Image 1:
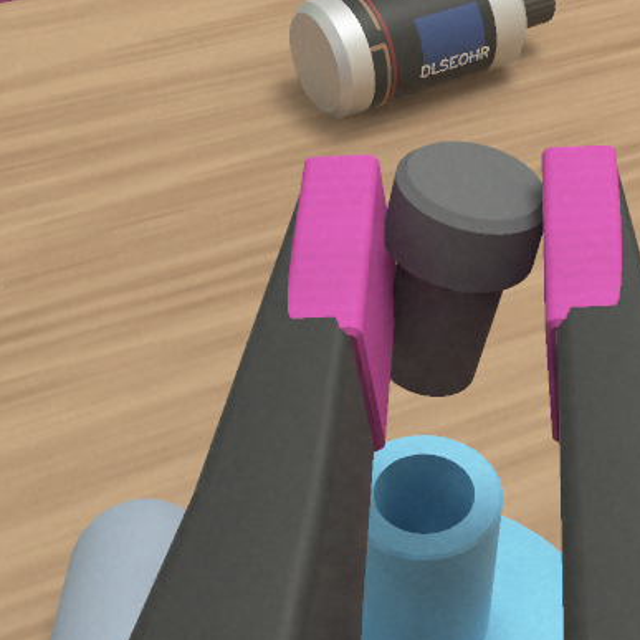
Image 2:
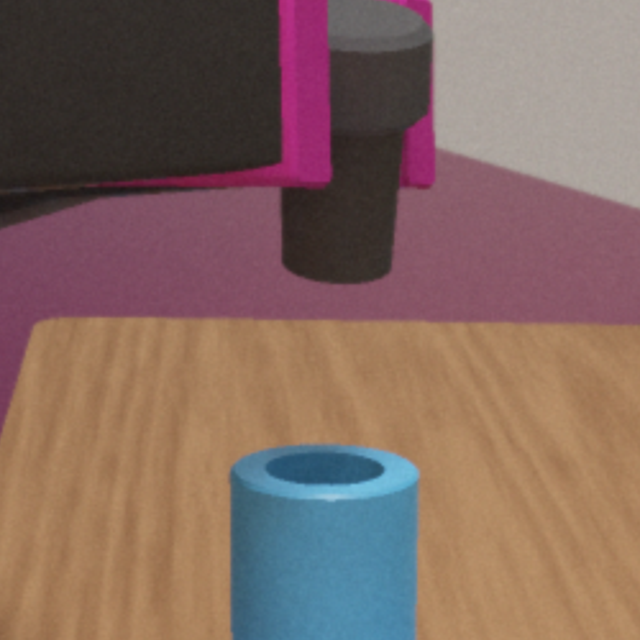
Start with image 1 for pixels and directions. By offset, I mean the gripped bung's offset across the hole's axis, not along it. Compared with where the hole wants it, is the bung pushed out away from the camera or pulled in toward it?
Pushed out

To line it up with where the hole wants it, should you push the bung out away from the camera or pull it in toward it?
Pull in

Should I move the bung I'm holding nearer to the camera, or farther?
I should move it nearer.

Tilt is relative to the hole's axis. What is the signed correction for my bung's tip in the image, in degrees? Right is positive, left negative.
8.8°

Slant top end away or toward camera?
toward
